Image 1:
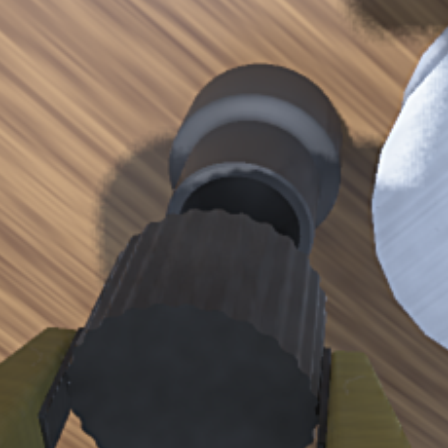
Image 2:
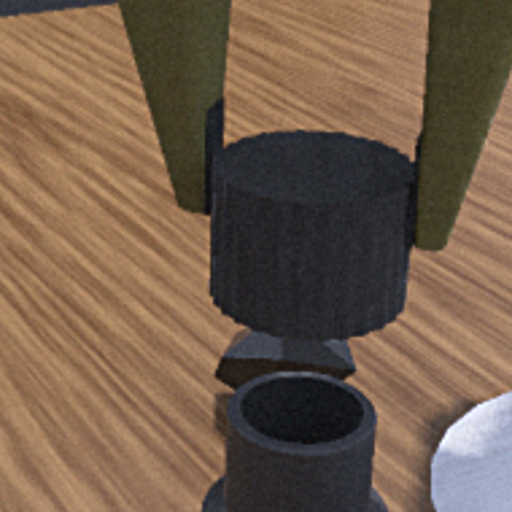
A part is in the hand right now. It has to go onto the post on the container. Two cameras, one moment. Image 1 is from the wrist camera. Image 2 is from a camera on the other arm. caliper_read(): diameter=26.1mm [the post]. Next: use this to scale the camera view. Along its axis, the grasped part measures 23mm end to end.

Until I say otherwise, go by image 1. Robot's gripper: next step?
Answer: It's lined up and straight, so push it straight on.
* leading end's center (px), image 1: [216, 304]
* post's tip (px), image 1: [238, 231]
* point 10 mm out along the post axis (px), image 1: [230, 262]
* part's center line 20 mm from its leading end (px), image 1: [193, 392]
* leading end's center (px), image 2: [307, 292]
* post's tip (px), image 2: [301, 408]
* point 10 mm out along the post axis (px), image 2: [304, 358]
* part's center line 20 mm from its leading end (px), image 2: [313, 182]
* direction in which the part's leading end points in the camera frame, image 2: [-0.02, 0.92, 0.39]
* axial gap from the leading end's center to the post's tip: 22.4 mm
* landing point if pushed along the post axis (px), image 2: [300, 407]
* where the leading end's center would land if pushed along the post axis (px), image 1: [236, 229]
